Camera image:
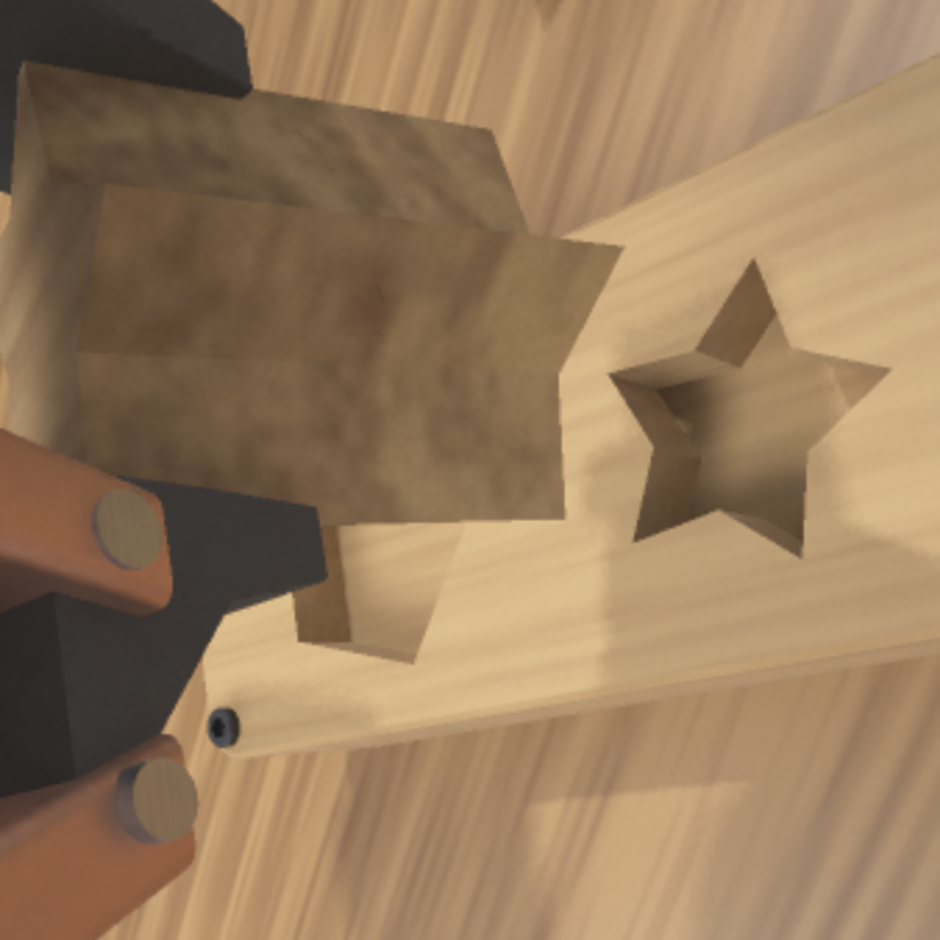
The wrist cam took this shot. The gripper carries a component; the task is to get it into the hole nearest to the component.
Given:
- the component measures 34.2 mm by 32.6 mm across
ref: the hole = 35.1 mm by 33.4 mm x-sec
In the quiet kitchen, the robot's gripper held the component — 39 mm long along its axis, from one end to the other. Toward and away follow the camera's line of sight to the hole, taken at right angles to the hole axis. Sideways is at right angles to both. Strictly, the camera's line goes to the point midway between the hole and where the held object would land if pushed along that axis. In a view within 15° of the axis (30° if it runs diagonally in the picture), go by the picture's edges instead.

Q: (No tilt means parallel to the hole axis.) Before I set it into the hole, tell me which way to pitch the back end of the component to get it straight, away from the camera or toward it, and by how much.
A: Toward the camera by 15°
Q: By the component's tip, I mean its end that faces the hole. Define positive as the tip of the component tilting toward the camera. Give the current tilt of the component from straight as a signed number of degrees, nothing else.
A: 15
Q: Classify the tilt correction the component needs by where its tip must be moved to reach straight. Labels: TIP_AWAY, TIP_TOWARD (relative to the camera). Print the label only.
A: TIP_AWAY
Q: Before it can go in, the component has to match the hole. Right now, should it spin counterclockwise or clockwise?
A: clockwise
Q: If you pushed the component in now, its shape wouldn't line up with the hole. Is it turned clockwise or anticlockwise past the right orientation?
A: It's turned anticlockwise past it.
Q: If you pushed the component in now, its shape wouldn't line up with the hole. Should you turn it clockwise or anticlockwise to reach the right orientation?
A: Turn it clockwise.
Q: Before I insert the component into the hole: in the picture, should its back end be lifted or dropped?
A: Lifted
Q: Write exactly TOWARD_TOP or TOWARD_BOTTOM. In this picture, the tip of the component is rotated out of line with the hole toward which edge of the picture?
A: TOWARD_TOP
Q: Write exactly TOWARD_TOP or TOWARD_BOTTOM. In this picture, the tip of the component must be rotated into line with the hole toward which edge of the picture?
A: TOWARD_BOTTOM
